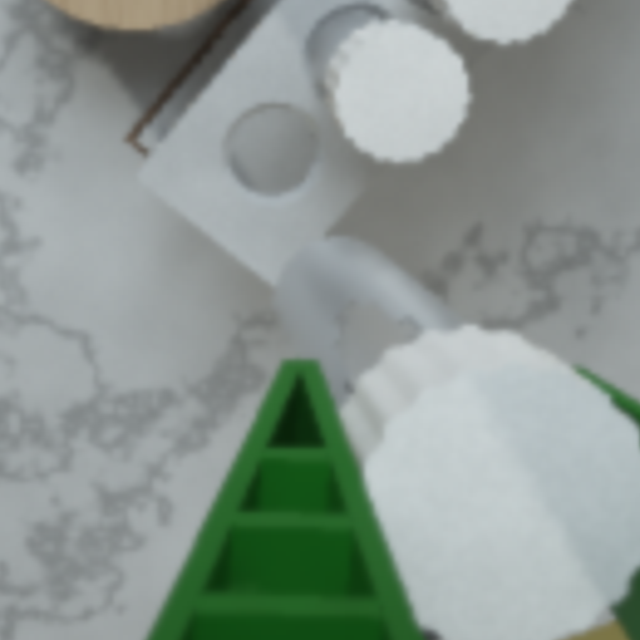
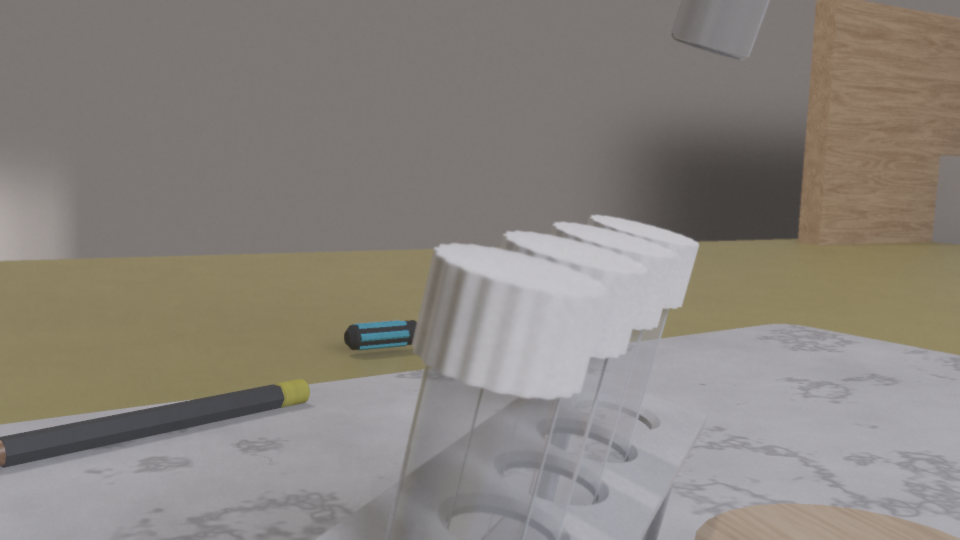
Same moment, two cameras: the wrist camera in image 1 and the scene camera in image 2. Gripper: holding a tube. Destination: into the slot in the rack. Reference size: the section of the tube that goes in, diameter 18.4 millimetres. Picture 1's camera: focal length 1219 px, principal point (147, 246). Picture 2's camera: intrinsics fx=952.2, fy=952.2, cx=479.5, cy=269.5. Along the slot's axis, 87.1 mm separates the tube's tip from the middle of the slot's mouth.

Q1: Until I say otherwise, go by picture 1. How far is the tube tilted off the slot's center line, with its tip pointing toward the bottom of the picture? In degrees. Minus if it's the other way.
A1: 8
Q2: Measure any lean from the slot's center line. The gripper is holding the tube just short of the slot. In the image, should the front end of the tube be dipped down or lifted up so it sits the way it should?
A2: up
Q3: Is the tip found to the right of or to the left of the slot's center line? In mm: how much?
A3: 0.6 mm right
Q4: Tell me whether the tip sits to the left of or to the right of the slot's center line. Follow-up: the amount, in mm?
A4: 0.6 mm right
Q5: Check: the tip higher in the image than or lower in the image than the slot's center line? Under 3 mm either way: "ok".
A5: ok
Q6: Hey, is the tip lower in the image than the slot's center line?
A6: Yes
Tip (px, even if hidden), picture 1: (336, 298)
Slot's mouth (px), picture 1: (273, 154)
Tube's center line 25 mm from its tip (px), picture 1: (367, 337)
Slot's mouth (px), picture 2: (614, 410)
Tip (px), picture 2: (707, 49)
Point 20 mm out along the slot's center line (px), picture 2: (636, 332)
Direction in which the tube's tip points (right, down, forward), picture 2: [-0.27, 0.91, 0.32]
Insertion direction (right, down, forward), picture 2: [-0.23, 0.95, 0.19]
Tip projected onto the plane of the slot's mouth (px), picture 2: (609, 406)
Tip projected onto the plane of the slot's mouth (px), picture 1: (276, 164)
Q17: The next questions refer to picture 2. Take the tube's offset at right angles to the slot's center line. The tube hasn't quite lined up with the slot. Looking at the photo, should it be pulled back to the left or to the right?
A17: It should be pulled back to the right.
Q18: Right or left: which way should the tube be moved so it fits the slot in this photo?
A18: right
